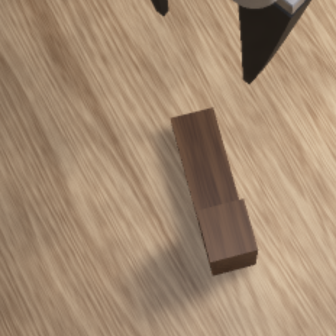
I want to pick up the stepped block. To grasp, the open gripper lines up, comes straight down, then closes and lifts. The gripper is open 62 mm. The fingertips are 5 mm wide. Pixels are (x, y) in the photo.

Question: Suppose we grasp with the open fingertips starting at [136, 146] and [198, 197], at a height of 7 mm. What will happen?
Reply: A finger hits the stepped block on the way in.
